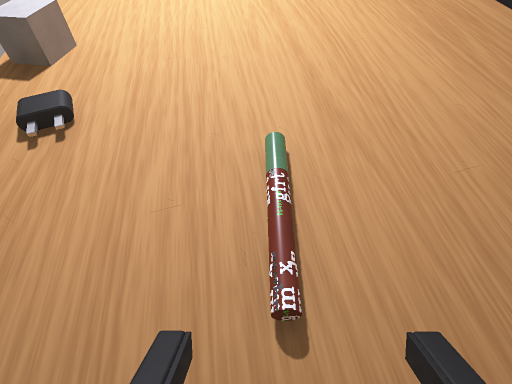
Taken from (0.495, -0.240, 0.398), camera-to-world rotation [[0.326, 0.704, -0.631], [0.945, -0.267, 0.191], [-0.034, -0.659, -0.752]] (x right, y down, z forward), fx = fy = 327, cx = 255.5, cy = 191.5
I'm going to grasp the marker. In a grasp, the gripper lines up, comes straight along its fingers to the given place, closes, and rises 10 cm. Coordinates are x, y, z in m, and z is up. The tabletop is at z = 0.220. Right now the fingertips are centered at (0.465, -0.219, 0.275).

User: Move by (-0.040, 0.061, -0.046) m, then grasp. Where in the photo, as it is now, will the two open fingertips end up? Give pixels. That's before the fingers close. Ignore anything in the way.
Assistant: (297, 260) and (429, 260)

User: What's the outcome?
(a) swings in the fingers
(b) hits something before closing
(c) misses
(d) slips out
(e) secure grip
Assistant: b

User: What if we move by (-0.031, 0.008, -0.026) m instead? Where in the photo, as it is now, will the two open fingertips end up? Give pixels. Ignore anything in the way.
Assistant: (206, 291) and (363, 291)

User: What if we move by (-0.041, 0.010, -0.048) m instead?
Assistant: (210, 290) and (347, 290)

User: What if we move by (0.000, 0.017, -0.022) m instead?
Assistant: (242, 345) and (424, 346)

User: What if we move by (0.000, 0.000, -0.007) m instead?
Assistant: (195, 350) and (399, 351)

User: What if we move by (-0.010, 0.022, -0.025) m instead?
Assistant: (246, 322) and (416, 322)

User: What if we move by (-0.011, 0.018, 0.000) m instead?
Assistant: (231, 298) and (426, 298)

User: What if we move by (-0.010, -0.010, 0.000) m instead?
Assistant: (161, 327) and (366, 327)
